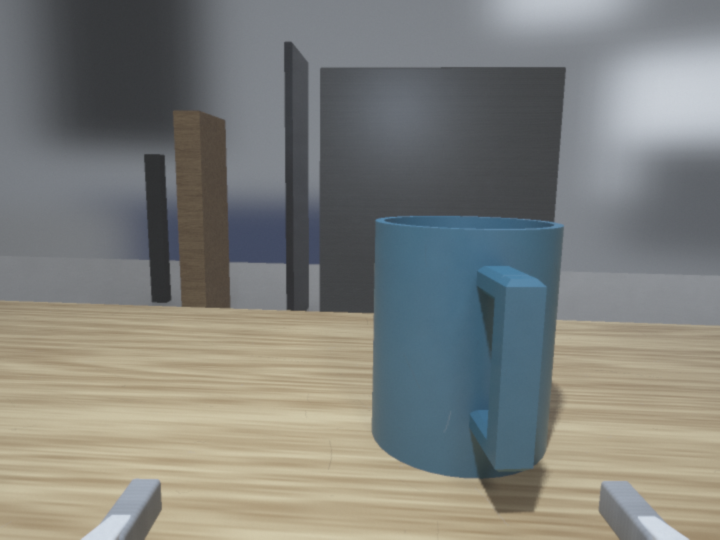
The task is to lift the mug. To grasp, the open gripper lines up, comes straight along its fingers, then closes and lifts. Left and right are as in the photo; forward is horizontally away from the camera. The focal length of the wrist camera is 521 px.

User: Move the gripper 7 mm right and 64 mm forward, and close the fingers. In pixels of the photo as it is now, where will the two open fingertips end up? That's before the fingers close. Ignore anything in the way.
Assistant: (254, 380) and (533, 382)

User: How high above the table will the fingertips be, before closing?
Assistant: 40 mm

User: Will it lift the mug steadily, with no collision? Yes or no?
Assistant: Yes

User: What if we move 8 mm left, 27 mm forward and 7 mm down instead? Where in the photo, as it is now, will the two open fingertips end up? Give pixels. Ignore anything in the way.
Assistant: (171, 457) and (520, 459)

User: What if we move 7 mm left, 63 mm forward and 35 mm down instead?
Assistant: (215, 478) and (487, 480)

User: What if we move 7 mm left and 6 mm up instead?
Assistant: (127, 468) and (567, 470)

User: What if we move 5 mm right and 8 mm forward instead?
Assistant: (197, 475) and (606, 477)

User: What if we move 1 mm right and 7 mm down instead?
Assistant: (169, 522) and (601, 524)

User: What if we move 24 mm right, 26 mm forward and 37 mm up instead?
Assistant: (289, 299) and (660, 303)
